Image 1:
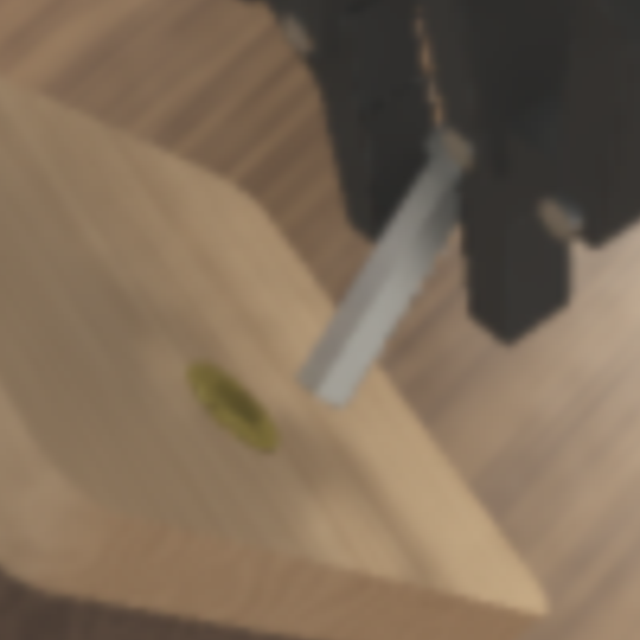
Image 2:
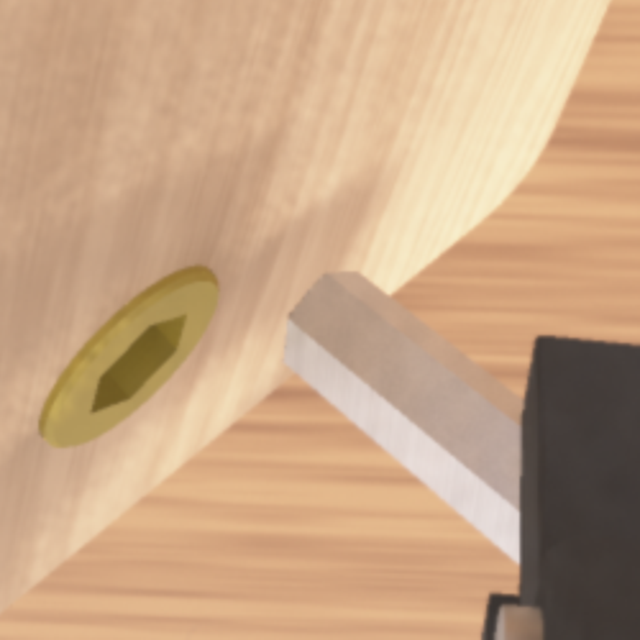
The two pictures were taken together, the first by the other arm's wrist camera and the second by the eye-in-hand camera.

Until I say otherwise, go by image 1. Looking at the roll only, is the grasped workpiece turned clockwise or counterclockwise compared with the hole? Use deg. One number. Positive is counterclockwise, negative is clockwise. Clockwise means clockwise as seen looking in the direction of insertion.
-2
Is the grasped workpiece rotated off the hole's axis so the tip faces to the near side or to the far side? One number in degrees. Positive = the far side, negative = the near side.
-6
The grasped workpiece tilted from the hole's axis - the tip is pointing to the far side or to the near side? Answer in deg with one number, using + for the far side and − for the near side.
-6
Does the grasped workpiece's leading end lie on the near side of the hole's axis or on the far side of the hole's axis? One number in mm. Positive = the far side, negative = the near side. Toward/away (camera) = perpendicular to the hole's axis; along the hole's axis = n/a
10.1
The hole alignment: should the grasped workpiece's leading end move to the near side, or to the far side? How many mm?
10.1 mm to the near side
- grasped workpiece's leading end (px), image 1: [319, 394]
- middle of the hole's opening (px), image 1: [236, 402]
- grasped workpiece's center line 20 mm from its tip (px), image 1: [408, 252]
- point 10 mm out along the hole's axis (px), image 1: [294, 343]
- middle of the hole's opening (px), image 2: [139, 363]
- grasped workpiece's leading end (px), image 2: [316, 311]
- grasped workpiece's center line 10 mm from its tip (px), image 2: [417, 393]
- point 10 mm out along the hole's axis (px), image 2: [237, 475]
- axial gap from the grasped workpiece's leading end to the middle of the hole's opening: 4.7 mm
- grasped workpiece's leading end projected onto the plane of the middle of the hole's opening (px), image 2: [273, 266]
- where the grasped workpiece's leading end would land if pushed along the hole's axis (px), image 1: [293, 420]
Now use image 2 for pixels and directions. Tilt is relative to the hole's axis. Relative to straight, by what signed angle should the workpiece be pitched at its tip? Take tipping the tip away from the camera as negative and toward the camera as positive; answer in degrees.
+12°
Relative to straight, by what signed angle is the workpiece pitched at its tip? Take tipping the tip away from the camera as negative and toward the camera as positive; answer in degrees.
-12°
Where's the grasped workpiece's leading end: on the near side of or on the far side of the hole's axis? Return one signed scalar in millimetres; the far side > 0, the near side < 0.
5.9
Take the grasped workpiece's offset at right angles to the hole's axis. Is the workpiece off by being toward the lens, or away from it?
Away from the lens, 5.9 mm.
